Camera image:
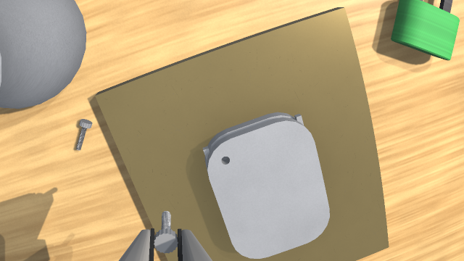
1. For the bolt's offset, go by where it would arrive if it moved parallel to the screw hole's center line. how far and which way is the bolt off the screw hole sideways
27.9 mm left
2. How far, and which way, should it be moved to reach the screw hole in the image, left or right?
27.9 mm right
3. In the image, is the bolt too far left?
Yes
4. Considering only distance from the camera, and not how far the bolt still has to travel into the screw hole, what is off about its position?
It is too close to the camera
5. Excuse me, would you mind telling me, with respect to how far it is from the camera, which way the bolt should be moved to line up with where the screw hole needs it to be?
Farther from the camera
